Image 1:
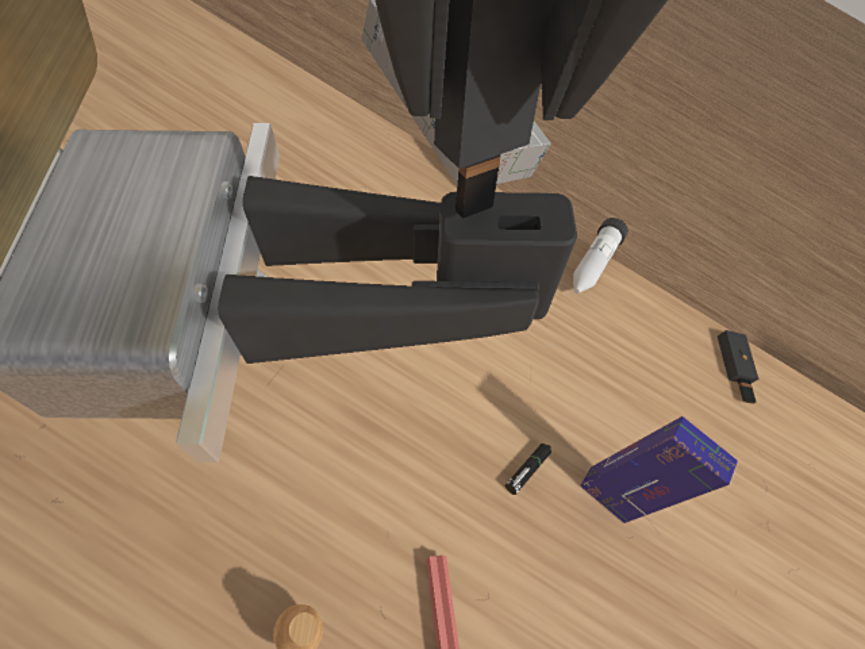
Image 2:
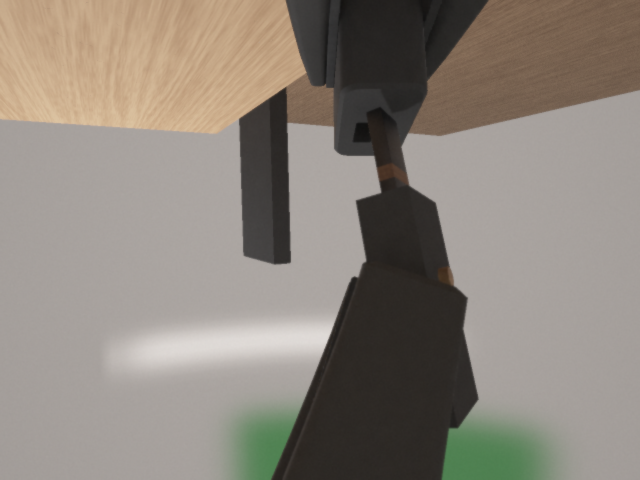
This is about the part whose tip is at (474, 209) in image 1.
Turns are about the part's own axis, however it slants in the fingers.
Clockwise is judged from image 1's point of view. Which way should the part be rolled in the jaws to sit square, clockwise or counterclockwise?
Clockwise
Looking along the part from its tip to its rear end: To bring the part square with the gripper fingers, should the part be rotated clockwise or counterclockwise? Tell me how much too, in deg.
Counterclockwise, 31°
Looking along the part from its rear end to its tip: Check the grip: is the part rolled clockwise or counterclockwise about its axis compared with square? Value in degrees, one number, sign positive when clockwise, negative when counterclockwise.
-31
